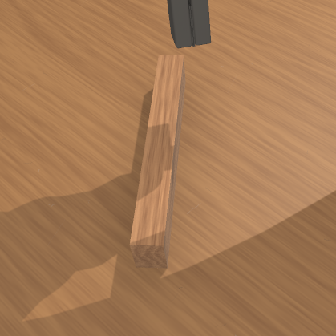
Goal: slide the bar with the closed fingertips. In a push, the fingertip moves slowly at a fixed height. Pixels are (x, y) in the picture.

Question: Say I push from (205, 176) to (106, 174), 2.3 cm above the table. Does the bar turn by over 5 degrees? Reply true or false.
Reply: true
